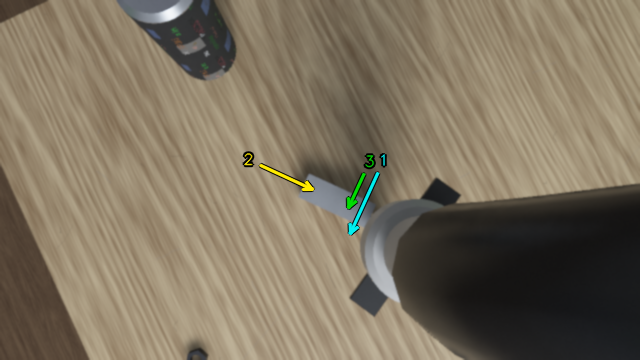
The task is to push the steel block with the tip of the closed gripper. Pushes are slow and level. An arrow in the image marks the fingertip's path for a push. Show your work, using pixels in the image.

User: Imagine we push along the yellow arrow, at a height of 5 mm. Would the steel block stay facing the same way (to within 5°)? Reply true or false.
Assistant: Center of mass: (336, 200)
Path: (260, 165) to (312, 189)
Looking along the push, its line passes 1 mm left of the center of mass.
That leaves almost no lever to turn it.
Answer: true
